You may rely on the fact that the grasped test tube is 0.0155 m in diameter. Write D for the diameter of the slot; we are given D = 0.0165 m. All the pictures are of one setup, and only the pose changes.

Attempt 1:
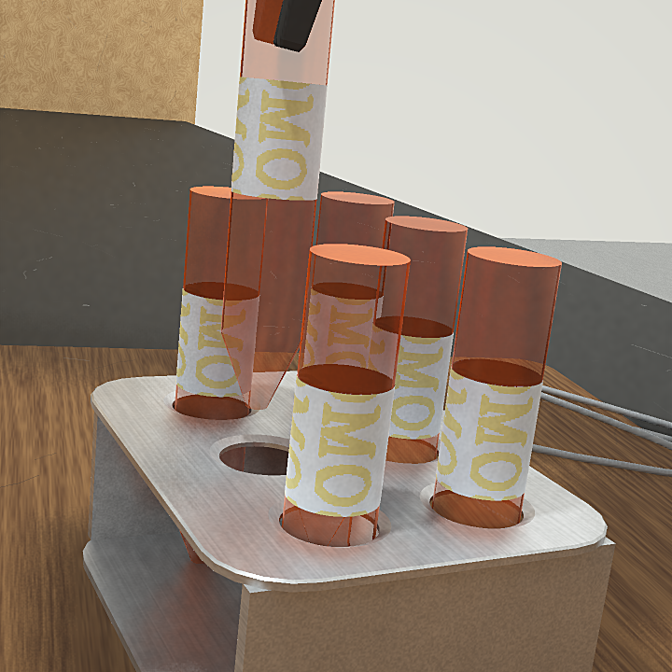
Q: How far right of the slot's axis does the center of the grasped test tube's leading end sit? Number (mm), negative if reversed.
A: -2.2

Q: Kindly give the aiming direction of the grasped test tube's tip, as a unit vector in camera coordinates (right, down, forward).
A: [-0.10, 0.97, 0.22]

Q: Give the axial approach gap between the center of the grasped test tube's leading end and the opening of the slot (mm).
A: 7.3 mm

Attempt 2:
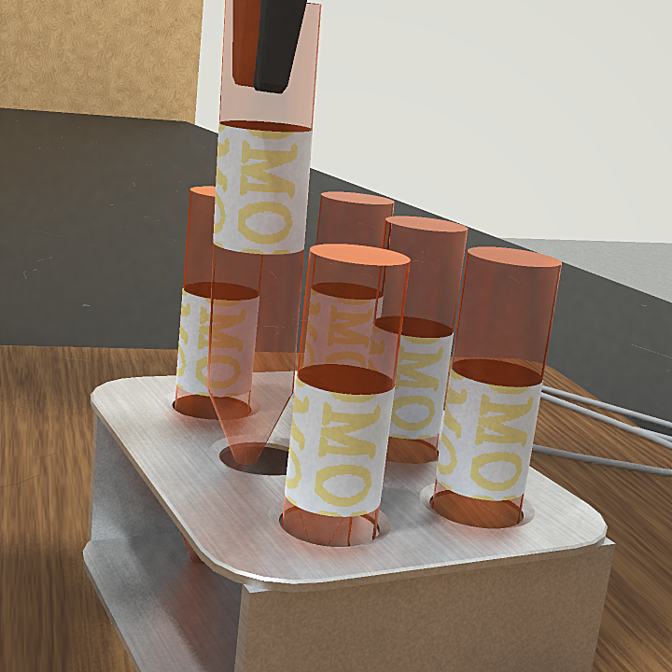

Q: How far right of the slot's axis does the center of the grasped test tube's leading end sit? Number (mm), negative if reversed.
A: -3.2

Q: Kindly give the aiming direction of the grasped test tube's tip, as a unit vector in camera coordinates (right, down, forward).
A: [-0.08, 0.96, 0.28]

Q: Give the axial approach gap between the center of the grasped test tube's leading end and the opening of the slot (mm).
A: 0.2 mm

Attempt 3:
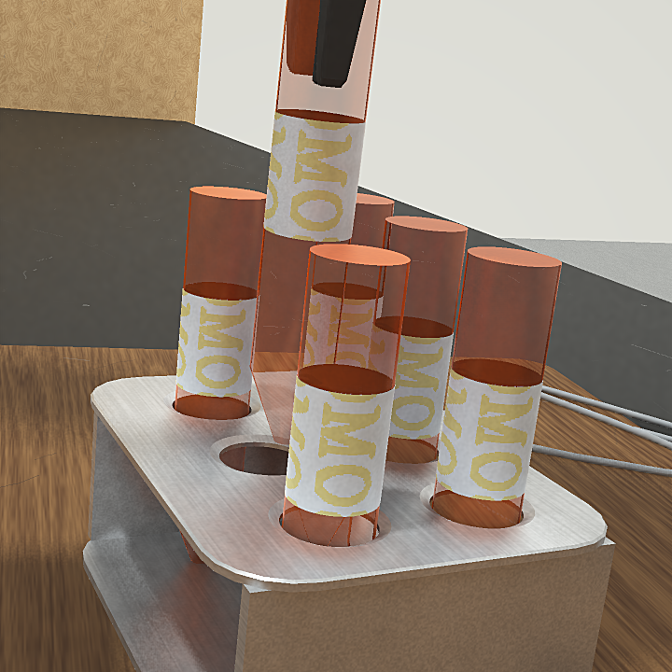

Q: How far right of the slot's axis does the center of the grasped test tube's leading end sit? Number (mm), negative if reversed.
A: 3.5

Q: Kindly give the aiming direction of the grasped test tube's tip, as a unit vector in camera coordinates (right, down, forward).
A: [-0.12, 0.95, 0.30]

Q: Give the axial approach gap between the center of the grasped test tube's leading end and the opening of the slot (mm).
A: 2.5 mm

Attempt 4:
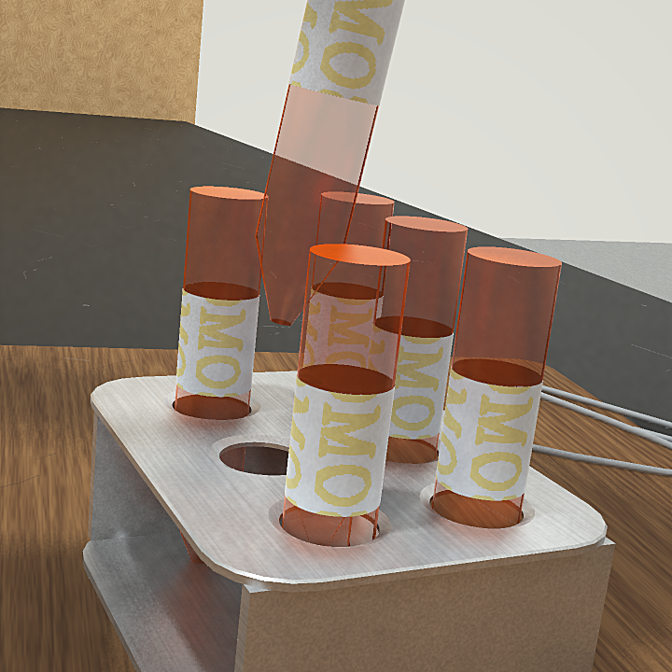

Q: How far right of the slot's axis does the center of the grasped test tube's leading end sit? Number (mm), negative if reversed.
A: 0.8

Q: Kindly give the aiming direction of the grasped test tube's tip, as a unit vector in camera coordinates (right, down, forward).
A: [-0.23, 0.95, 0.23]

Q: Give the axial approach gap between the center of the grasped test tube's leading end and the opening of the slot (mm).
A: 26.6 mm

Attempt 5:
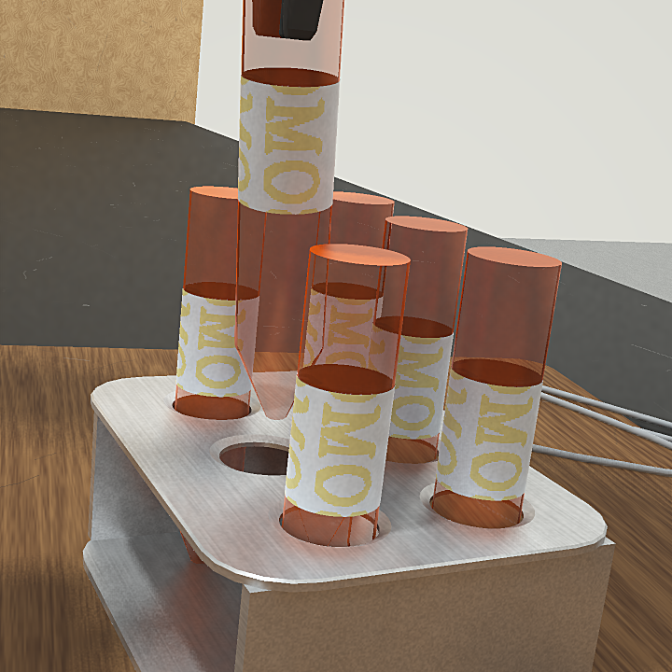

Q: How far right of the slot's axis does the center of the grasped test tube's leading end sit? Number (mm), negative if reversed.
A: 1.5

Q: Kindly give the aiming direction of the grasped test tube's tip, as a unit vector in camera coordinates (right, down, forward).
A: [-0.06, 0.91, 0.41]

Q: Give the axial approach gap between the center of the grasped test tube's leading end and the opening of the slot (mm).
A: 9.5 mm

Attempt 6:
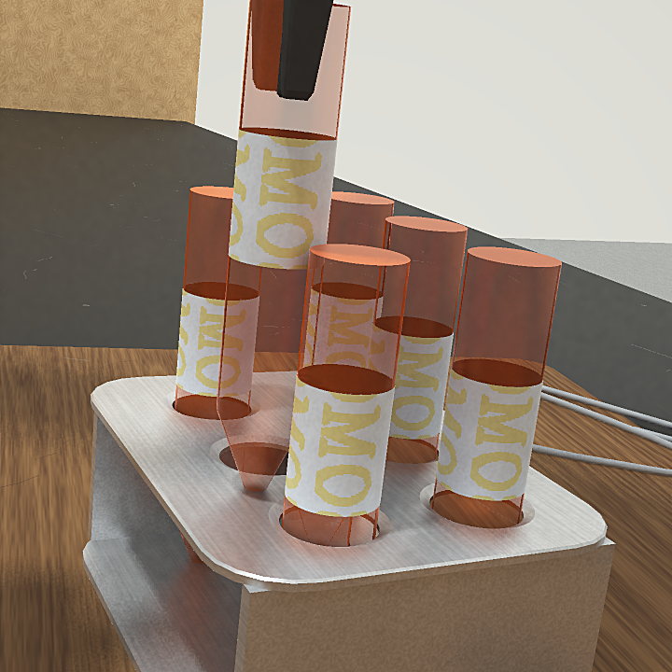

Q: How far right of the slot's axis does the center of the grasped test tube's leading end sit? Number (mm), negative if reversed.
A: -1.0

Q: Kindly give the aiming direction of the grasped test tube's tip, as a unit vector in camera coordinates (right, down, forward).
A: [-0.11, 0.96, 0.26]

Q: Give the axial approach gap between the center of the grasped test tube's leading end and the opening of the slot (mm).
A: 0.1 mm

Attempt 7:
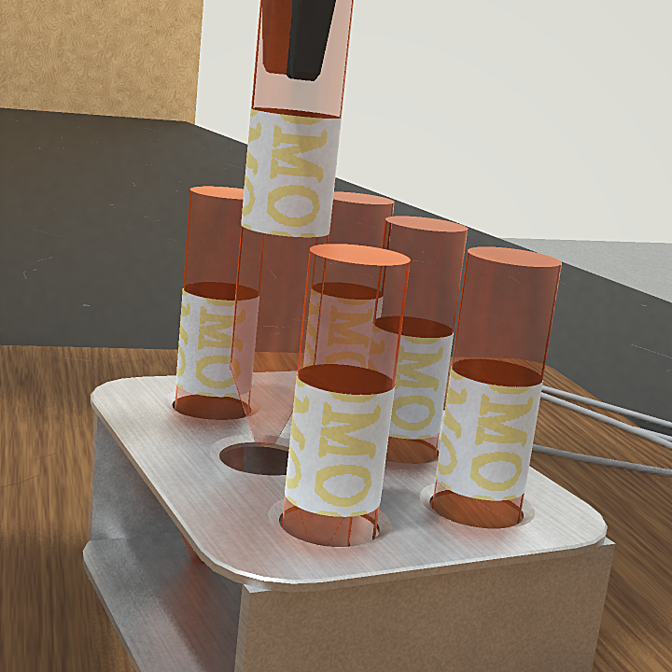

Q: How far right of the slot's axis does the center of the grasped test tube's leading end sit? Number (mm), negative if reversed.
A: 0.0

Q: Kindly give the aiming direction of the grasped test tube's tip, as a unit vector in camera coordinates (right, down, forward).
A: [-0.11, 0.96, 0.26]

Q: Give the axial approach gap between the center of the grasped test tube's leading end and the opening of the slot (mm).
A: 2.5 mm
